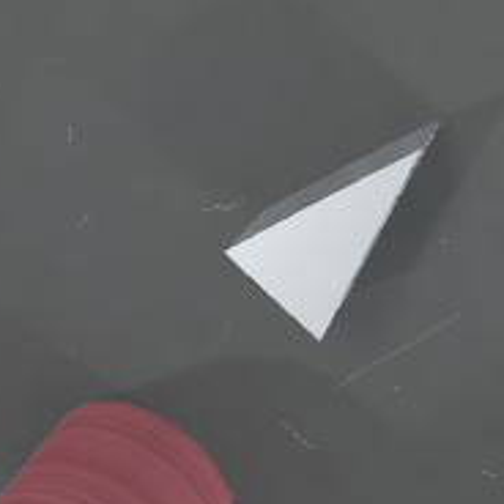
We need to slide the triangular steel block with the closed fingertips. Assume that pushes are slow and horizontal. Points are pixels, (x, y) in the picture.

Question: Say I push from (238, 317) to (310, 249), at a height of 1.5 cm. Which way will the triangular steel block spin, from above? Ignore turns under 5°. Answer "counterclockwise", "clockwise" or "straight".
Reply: straight
